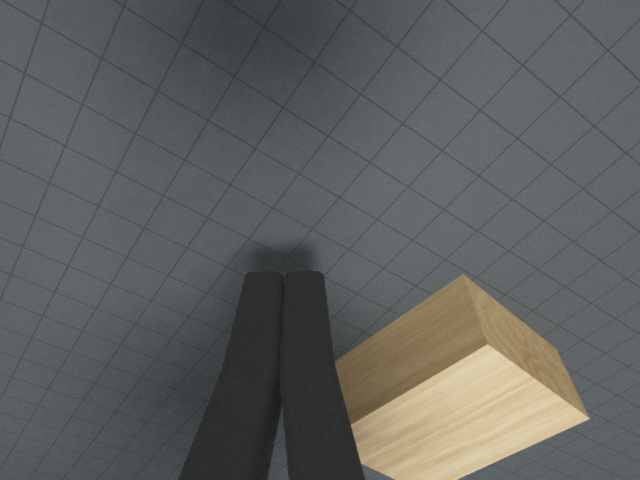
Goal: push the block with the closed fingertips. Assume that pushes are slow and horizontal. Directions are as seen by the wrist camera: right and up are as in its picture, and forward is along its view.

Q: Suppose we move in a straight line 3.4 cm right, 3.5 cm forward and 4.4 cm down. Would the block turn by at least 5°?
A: Yes.

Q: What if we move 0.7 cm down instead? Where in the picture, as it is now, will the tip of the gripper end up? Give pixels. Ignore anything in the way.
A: (285, 323)
